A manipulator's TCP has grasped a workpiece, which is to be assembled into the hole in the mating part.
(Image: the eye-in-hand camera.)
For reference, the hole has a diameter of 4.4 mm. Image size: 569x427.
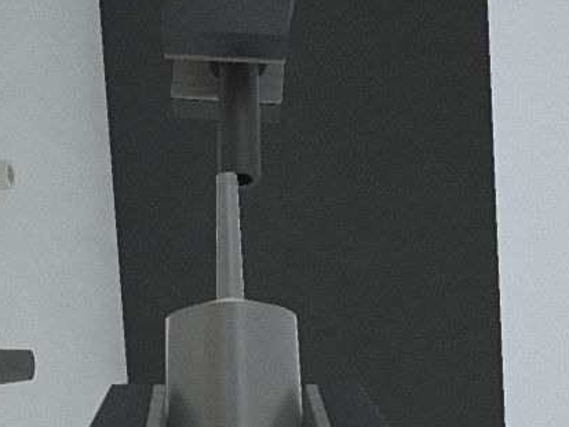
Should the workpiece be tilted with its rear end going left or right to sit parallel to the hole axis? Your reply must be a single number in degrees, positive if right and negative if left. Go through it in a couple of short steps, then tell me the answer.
Tip at (226, 176)
30 mm back along its center line: (232, 361)
If it were straight, that would be at (227, 361)
The difference has a component of 4.8 px right
At about 6.92 px/mm, that's 4.8 / 6.92 = 0.7 mm
Its rear end leans asin(0.7 / 30) = 1° that way, so its tip points left
Final answer: -1
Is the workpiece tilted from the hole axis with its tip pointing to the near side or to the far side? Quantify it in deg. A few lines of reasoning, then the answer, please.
Tip at (226, 176)
30 mm back along its center line: (232, 361)
If it were straight, that would be at (227, 361)
The difference has a component of 0.2 px to the far side
At about 1.57 px/mm, that's 0.2 / 1.57 = 0.1 mm
Its rear end leans asin(0.1 / 30) = 0° that way
Final answer: 0°
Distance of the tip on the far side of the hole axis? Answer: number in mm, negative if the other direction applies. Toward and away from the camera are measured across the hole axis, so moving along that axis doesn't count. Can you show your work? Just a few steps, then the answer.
Tip at (226, 176), hole at (239, 179)
Gap along the axis ≈ 0.9 mm
Pushed straight in, it lands at (226, 172)
Its miss has a component of 7.9 px to the near side
Scale that way ≈ 2.94 px/mm
Offset = 7.9 / 2.94 = 2.7 mm
Final answer: -2.7
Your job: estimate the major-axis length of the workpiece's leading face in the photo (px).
20
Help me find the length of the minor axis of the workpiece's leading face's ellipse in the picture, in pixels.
10
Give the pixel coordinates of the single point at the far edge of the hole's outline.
(239, 186)
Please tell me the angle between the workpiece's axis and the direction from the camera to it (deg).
62
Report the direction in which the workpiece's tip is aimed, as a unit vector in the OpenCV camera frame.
[-0.01, -0.94, 0.34]
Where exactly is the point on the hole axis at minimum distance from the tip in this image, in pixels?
(239, 184)
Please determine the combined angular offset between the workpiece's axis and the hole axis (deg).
1
